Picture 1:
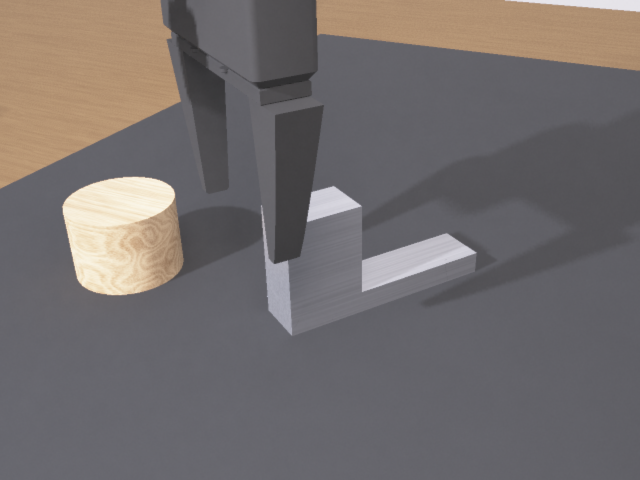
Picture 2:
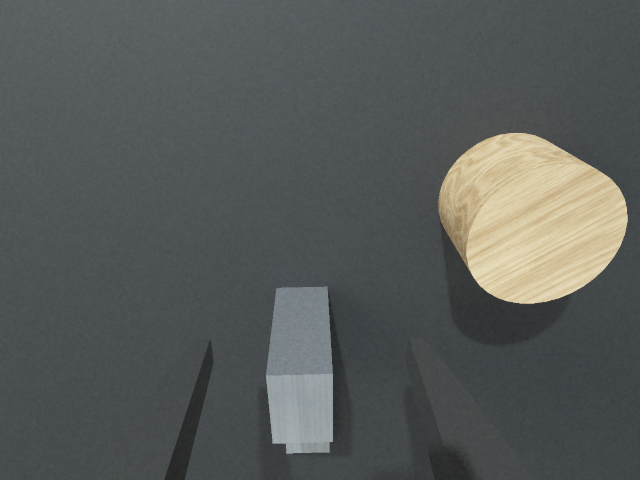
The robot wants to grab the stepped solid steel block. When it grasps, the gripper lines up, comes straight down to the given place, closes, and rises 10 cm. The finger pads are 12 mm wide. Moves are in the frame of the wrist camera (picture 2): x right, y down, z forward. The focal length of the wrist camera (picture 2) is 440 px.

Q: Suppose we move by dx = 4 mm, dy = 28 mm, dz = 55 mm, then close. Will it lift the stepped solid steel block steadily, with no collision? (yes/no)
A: yes

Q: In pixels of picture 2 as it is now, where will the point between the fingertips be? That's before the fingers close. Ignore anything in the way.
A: (319, 378)
